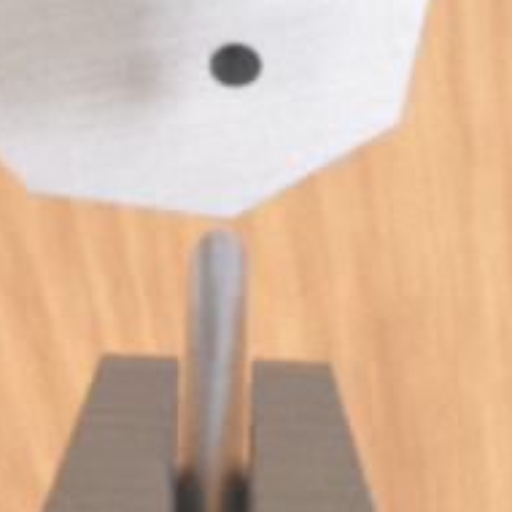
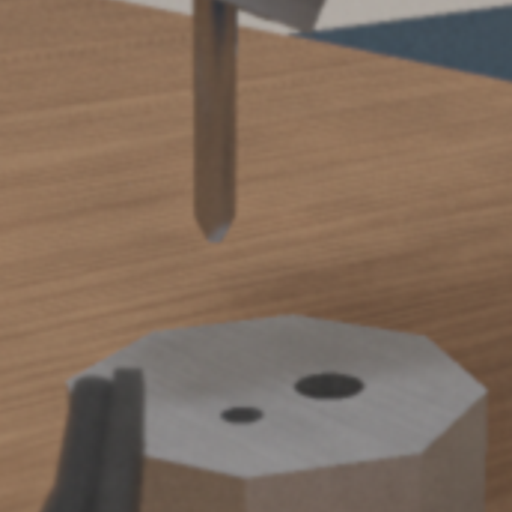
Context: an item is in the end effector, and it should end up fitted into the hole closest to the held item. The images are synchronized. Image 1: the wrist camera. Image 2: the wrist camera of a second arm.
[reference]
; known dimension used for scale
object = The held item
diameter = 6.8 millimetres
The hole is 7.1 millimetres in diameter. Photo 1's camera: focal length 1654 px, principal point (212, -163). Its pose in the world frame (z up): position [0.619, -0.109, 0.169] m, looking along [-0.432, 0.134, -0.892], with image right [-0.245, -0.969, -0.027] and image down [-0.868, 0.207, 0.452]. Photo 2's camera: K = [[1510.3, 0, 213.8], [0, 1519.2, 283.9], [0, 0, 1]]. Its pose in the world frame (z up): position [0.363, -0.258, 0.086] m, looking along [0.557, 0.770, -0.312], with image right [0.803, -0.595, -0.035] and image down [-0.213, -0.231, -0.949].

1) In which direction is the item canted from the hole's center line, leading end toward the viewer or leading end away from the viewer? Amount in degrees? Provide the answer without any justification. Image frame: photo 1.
Away, 2 degrees
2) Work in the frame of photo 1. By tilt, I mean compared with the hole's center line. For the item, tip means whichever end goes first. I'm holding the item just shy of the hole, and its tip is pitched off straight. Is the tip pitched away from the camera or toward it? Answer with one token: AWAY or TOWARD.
AWAY
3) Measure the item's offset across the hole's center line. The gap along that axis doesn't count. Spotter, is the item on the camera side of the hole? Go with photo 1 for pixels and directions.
No
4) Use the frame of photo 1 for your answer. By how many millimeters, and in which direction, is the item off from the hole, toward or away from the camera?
3 mm away from the camera
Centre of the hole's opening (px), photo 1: (235, 65)
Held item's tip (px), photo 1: (219, 234)
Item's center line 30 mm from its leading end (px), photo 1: (213, 425)
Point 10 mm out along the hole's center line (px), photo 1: (234, 111)
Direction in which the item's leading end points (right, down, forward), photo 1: [0.03, -0.42, 0.91]
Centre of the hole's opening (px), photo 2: (241, 415)
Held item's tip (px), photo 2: (214, 240)
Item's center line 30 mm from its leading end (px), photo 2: (215, 47)
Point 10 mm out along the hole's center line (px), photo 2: (240, 357)
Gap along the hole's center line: 30 mm
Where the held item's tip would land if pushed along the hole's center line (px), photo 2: (221, 415)
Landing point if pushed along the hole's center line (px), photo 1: (224, 84)
